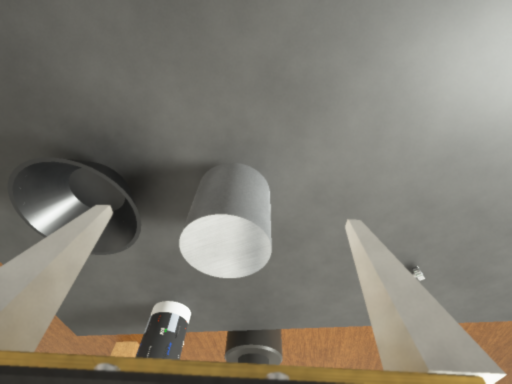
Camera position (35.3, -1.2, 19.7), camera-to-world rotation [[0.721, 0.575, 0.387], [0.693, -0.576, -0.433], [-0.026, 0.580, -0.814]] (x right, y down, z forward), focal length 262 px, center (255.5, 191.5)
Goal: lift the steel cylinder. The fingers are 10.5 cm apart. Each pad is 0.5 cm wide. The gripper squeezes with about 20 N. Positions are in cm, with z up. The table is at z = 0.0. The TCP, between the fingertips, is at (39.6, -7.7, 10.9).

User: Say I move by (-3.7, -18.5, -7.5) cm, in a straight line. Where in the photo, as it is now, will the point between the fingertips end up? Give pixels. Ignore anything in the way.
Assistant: (79, 248)

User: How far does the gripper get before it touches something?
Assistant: About 10.9 cm

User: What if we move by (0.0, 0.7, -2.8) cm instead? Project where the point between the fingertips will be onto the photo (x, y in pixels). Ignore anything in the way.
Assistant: (244, 172)

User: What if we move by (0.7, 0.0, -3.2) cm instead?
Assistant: (244, 184)

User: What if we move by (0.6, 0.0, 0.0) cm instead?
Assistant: (239, 222)

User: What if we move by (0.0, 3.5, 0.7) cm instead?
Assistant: (288, 177)

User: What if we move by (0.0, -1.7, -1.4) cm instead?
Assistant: (211, 215)

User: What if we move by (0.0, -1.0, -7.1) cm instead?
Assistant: (231, 156)

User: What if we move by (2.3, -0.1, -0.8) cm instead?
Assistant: (264, 232)

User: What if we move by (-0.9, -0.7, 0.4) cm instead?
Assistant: (201, 219)
